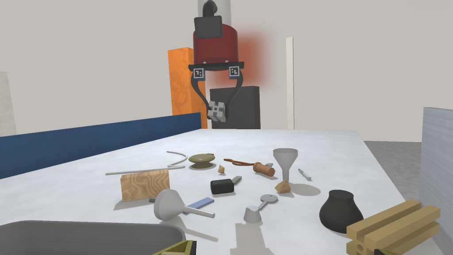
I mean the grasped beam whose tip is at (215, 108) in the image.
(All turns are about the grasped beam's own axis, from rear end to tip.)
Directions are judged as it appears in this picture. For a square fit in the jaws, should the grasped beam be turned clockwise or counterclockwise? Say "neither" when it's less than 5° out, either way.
Counterclockwise

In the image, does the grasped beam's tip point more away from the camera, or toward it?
Toward
